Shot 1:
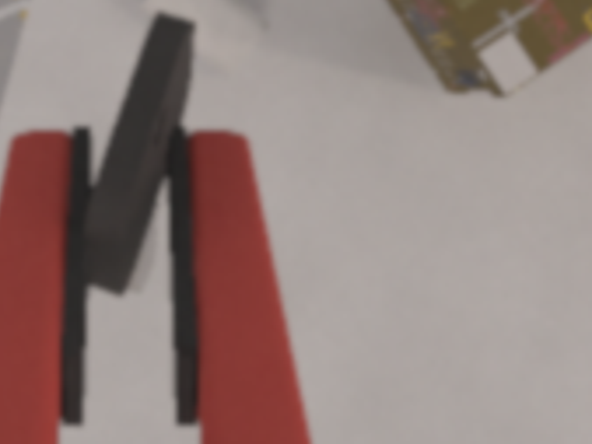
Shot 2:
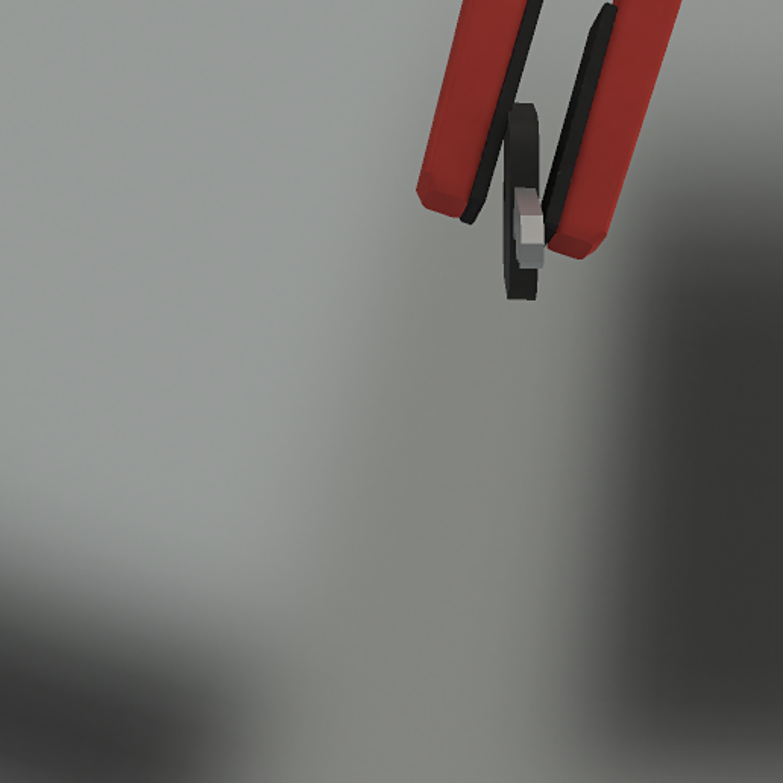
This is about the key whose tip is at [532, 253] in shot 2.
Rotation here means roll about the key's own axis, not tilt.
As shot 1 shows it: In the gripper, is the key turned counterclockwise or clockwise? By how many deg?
18.5° clockwise

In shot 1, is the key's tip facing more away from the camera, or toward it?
away

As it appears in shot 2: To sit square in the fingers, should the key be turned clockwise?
yes

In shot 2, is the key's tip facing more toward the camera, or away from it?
toward
